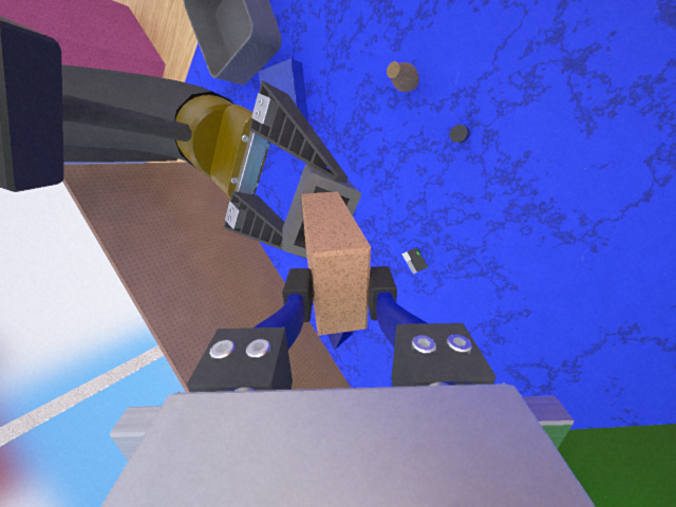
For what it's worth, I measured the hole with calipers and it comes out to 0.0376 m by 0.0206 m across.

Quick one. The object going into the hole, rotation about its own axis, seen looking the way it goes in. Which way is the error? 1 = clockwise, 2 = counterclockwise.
2
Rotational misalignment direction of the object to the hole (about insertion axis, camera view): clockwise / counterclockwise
counterclockwise
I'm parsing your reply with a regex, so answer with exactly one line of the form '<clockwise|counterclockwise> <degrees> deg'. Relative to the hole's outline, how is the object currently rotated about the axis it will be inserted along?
counterclockwise 24 deg
